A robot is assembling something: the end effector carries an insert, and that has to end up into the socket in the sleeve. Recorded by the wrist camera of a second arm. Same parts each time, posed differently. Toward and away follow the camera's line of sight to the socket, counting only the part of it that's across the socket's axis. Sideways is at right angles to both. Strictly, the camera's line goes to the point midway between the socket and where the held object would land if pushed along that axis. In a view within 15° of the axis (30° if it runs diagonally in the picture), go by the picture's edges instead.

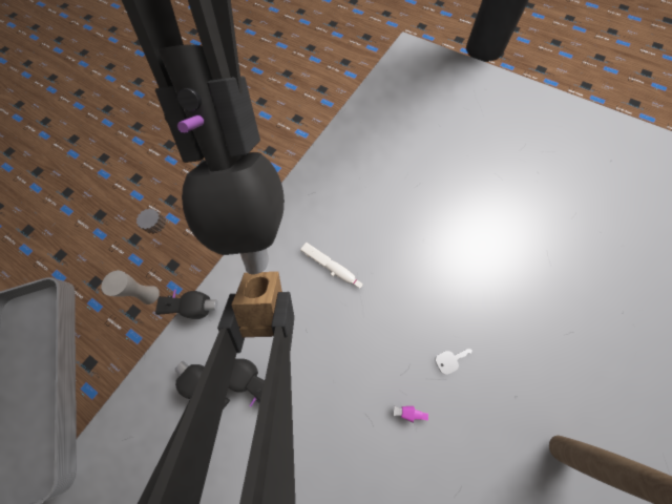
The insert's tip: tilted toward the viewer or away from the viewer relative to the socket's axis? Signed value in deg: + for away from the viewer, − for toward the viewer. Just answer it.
-3.7
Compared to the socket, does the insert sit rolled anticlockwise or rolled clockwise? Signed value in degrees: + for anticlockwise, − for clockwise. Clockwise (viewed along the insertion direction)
0.0
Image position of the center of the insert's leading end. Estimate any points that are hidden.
(258, 265)

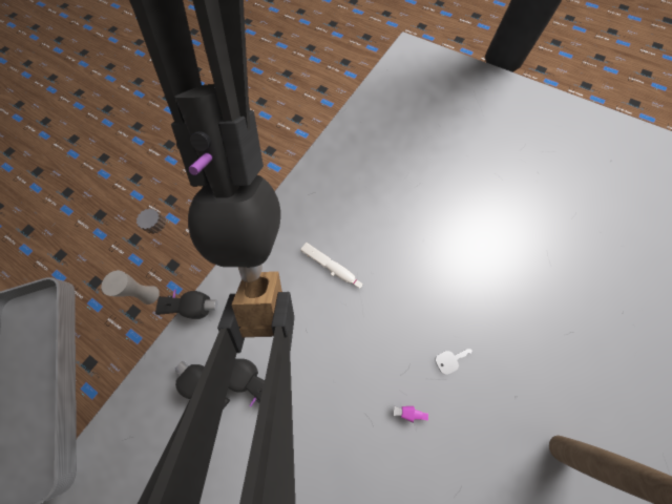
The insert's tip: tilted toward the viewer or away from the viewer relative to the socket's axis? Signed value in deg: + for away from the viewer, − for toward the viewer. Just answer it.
3.0
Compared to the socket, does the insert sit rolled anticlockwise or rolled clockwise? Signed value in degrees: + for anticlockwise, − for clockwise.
-3.4
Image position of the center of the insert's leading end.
(252, 272)

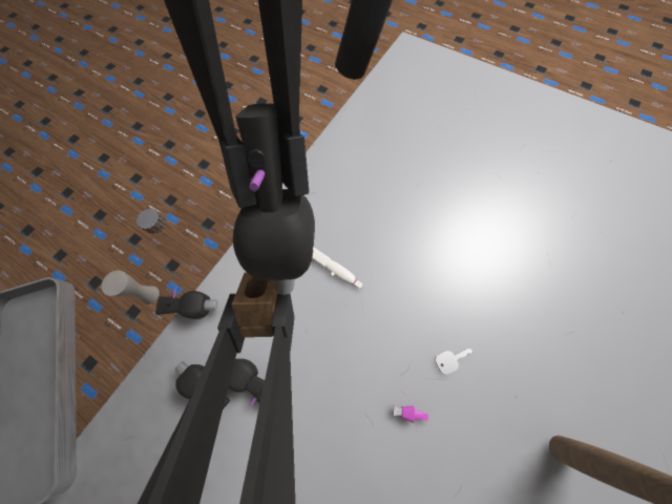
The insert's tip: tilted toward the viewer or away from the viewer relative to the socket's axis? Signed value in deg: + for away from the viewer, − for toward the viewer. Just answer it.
1.1
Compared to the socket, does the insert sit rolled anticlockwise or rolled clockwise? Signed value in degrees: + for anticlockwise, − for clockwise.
0.4
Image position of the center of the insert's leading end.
(285, 285)

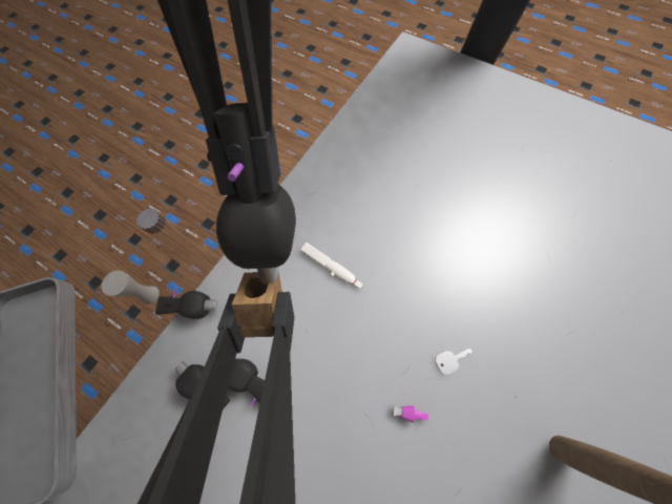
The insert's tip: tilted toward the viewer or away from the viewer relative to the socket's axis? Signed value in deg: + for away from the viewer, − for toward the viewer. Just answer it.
0.0
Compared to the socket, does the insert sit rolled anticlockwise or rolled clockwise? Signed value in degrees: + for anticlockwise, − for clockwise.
1.1
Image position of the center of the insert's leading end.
(269, 275)

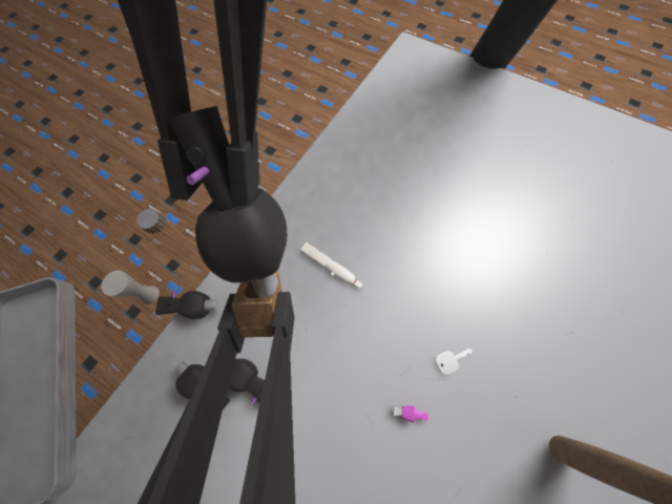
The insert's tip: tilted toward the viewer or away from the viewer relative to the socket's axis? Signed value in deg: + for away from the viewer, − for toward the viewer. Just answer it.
-7.6
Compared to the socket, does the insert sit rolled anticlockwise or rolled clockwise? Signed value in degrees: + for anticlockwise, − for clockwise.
-0.7
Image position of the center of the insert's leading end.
(268, 288)

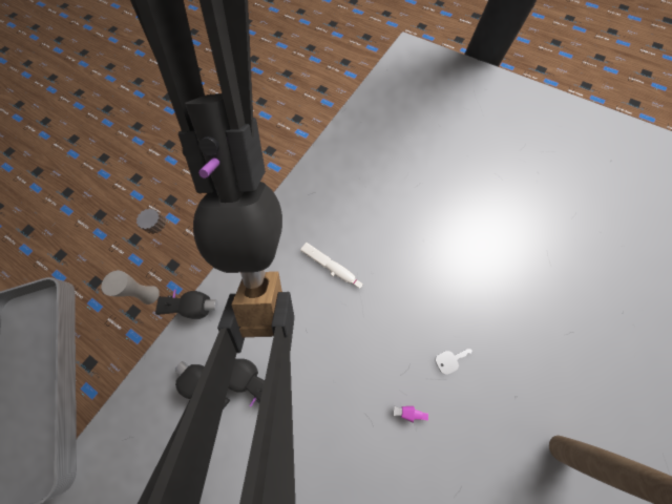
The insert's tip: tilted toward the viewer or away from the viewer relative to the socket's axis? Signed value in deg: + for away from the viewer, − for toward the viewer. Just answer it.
0.0
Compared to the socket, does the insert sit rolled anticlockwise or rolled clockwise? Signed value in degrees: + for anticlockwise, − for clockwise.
0.0
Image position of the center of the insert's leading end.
(254, 279)

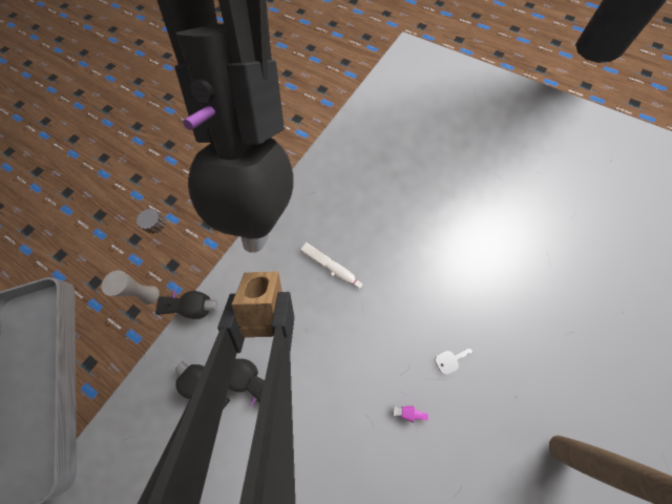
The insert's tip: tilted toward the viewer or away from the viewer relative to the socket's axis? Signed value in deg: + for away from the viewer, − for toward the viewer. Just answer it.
9.6
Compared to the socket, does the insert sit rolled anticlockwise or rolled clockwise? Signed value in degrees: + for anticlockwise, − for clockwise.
-14.6
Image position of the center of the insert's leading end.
(256, 242)

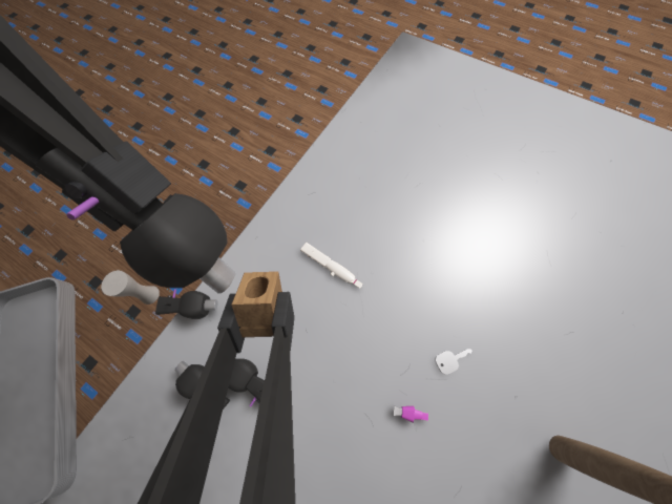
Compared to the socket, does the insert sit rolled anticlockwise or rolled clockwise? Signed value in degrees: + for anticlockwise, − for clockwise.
-7.0
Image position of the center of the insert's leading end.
(227, 282)
